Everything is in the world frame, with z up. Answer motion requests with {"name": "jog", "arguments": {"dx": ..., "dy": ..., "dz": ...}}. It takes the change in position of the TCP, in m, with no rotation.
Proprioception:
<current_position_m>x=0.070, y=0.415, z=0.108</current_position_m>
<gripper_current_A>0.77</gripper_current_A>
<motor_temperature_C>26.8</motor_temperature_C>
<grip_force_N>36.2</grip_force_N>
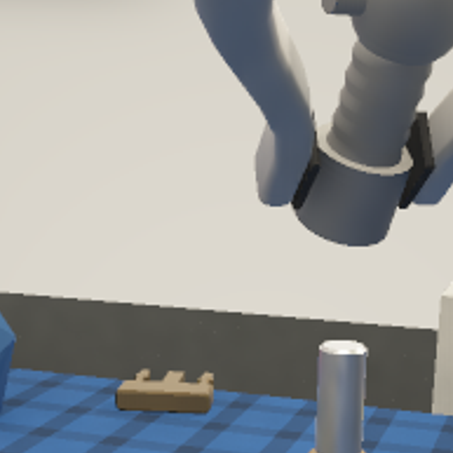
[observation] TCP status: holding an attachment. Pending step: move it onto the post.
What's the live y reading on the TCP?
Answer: 0.415 m

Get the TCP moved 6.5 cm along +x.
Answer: {"name": "jog", "arguments": {"dx": 0.065, "dy": 0.000, "dz": 0.000}}
